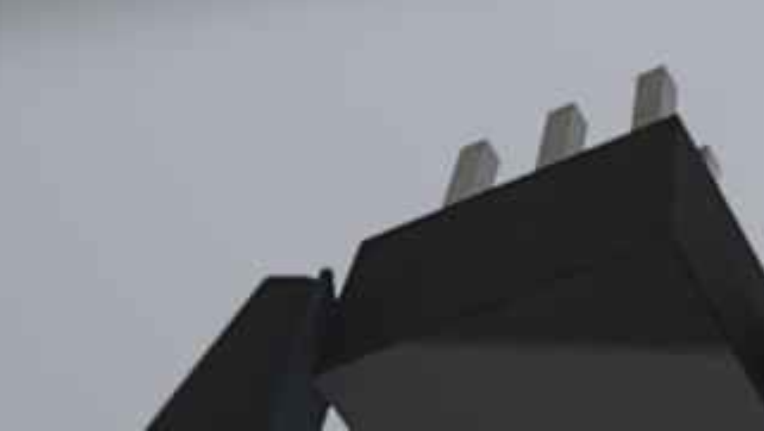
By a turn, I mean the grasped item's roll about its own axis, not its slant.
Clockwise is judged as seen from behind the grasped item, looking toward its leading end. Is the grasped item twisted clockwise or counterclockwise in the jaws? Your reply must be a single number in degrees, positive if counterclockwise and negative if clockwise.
+26
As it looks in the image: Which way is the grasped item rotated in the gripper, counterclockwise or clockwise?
Counterclockwise
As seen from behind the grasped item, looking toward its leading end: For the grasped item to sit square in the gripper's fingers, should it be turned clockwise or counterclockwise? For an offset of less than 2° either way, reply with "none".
Clockwise
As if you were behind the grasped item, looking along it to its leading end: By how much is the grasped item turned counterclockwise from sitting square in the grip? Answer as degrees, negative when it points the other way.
+26
